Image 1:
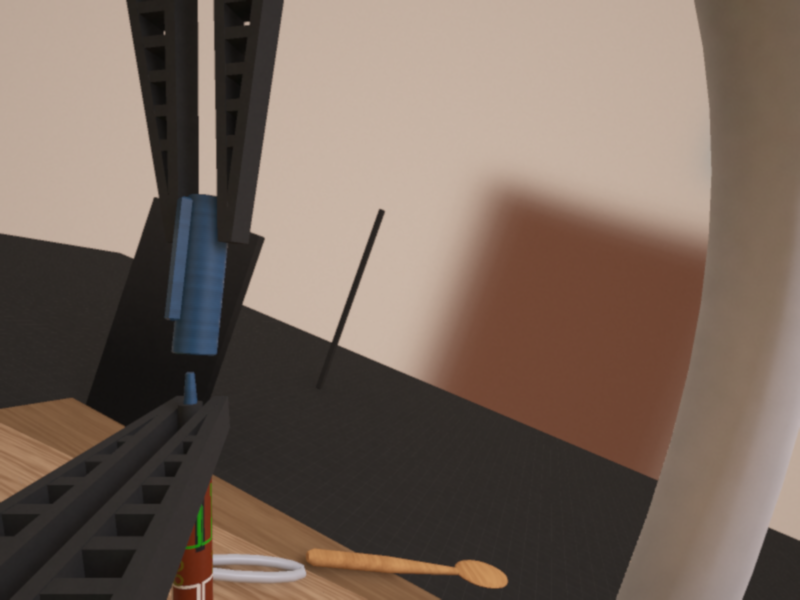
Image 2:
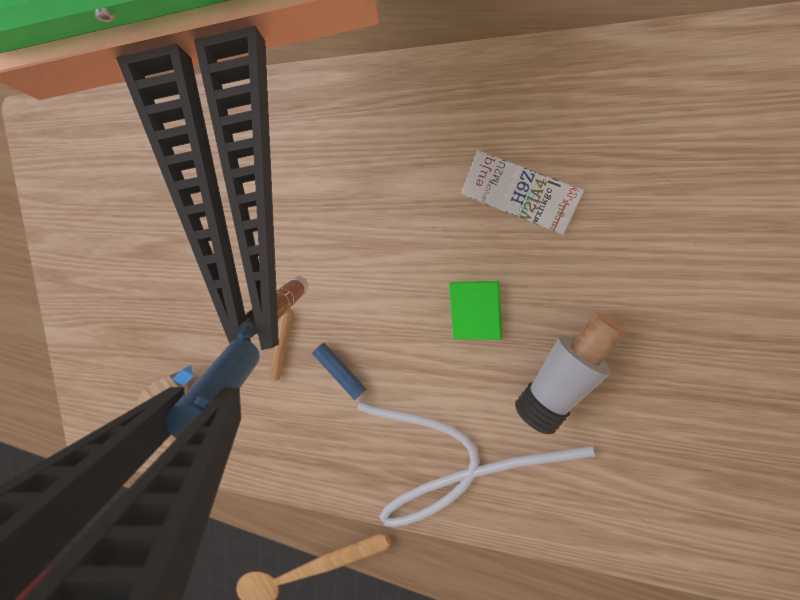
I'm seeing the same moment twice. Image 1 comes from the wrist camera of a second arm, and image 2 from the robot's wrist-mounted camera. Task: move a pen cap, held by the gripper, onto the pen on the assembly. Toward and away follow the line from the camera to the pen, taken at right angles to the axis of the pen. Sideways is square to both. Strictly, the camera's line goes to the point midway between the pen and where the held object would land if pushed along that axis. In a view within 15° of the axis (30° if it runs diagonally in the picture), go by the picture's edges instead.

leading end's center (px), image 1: [194, 353]
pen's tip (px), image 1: [189, 372]
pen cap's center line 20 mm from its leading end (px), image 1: [202, 273]
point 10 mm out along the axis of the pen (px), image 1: [189, 330]
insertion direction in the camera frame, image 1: [0.00, 1.00, 0.03]
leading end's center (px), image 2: [243, 354]
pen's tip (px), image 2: [240, 336]
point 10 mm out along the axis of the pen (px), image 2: [229, 345]
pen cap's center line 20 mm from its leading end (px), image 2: [218, 385]
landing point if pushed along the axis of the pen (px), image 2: [247, 350]
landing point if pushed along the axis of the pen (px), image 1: [194, 369]
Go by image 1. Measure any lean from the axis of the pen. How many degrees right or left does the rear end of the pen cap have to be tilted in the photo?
6° left.
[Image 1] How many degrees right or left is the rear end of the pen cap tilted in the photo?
6° right.
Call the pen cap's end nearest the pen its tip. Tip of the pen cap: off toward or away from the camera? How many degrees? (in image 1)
Toward, 5°
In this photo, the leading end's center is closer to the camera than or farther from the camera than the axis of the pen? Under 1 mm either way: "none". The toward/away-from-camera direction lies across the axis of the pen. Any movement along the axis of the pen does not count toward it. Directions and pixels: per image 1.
farther
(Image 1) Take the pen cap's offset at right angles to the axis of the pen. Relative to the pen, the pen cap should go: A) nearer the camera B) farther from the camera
A
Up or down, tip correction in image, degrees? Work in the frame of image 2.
Down 8°
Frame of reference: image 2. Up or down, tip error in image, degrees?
Up 8°
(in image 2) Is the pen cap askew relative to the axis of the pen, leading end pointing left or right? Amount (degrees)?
2 degrees right
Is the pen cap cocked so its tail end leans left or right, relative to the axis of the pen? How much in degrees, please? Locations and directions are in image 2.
2 degrees left
